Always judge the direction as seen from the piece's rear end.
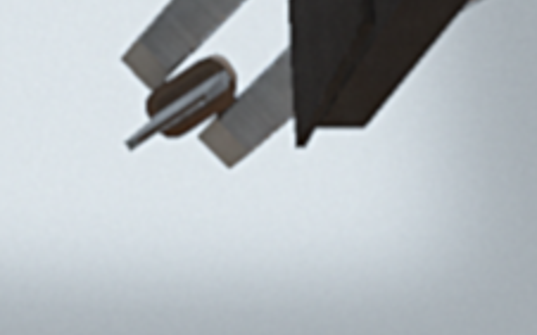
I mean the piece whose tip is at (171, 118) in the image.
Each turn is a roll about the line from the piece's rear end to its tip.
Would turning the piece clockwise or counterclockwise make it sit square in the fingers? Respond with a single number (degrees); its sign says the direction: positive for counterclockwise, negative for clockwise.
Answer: -11
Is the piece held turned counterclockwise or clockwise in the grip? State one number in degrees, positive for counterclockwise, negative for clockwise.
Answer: 11
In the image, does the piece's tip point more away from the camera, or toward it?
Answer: toward
